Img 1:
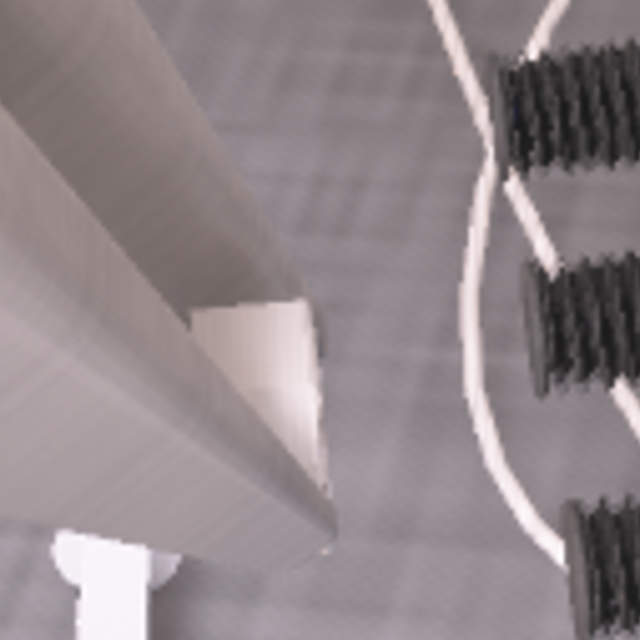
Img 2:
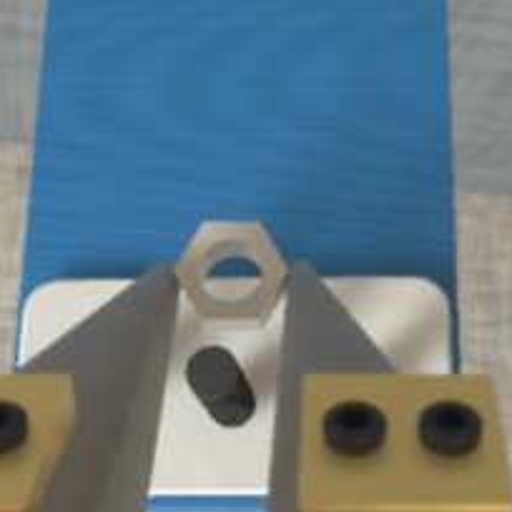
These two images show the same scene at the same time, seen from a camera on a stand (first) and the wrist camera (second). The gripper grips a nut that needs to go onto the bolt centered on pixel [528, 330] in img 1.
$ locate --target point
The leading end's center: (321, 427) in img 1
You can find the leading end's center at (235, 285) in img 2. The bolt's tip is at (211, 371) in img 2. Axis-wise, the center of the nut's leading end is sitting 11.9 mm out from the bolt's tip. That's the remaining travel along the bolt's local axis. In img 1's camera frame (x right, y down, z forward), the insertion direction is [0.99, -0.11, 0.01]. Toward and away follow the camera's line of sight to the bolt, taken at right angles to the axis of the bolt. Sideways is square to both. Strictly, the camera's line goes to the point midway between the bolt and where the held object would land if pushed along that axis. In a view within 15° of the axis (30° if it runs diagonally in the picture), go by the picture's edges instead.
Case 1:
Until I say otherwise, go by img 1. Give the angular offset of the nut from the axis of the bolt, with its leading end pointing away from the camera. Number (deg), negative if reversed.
-1.1

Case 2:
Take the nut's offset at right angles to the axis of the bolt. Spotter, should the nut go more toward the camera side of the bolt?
Yes

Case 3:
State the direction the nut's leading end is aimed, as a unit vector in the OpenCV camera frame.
[1.00, -0.09, -0.01]

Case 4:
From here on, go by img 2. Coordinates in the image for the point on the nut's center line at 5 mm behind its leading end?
(231, 273)

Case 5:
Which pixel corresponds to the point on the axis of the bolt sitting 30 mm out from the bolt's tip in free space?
(175, 314)

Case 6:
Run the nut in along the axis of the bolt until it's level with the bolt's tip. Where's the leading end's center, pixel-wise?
(244, 309)

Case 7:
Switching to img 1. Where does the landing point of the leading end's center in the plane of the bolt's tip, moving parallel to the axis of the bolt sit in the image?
(528, 404)
